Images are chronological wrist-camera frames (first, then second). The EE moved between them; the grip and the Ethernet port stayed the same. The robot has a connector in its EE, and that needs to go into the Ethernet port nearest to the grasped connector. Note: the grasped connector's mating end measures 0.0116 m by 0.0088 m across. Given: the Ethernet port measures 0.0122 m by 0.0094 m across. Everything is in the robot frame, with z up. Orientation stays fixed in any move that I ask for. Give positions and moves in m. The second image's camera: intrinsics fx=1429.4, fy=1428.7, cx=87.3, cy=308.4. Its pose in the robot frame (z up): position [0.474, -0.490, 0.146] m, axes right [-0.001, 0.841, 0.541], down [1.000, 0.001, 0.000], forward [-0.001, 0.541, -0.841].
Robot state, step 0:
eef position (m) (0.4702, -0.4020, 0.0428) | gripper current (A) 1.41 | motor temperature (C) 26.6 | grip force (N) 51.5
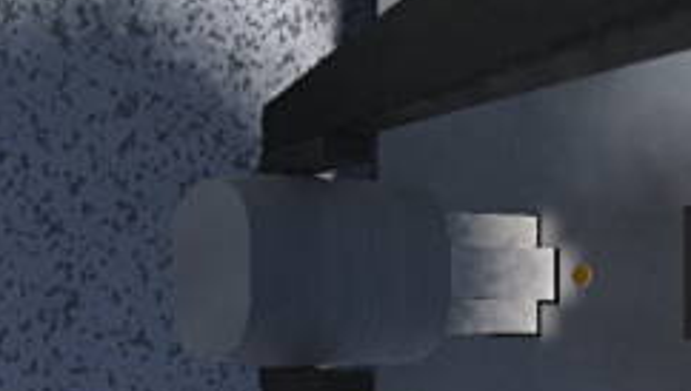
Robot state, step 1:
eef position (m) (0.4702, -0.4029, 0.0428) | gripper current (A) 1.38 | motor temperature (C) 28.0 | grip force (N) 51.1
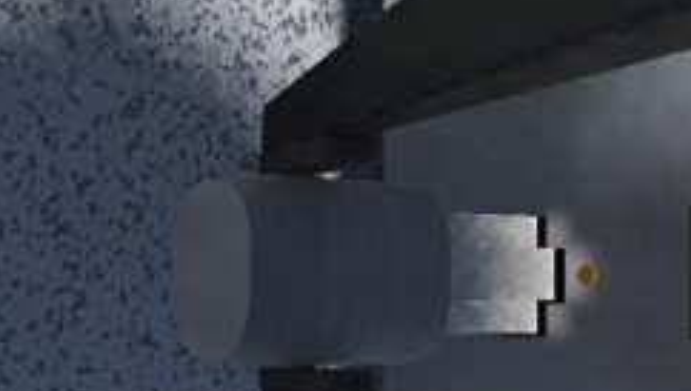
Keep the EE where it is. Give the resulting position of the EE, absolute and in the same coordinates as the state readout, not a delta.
(0.4702, -0.4029, 0.0428)
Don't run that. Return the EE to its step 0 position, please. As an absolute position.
(0.4702, -0.4020, 0.0428)
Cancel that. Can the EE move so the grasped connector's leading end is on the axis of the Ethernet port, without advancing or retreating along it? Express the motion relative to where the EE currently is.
(0.0002, 0.0000, 0.0000)
